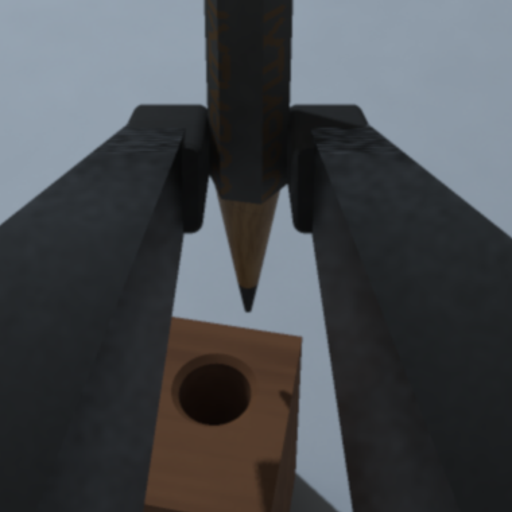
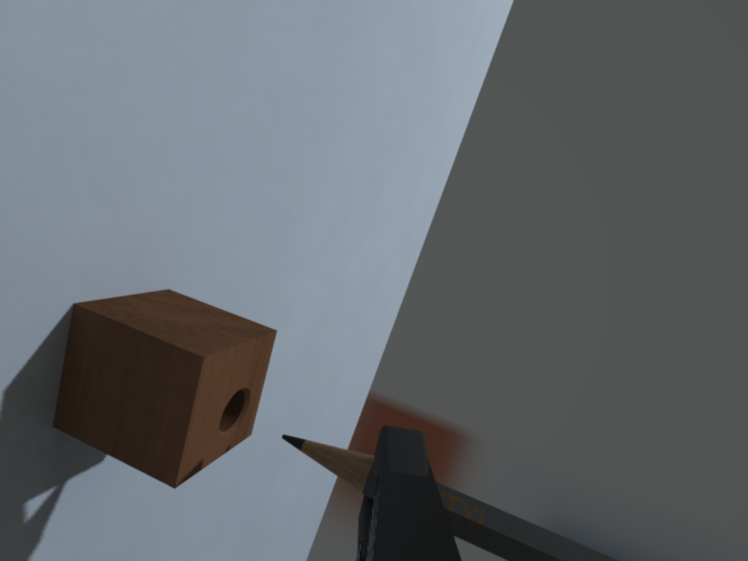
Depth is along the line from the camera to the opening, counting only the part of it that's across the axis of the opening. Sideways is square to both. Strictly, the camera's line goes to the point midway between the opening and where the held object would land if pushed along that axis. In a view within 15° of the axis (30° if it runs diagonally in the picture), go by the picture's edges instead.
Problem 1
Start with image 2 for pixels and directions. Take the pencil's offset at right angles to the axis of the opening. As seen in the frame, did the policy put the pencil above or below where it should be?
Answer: Below
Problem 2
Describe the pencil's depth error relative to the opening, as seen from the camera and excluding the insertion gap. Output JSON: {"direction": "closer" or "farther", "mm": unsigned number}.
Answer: {"direction": "farther", "mm": 7.0}
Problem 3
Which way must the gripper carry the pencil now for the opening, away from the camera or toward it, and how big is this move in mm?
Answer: Toward the camera, 7.0 mm.
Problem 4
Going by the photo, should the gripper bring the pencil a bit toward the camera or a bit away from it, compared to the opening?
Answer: A bit toward the camera, 7.0 mm.
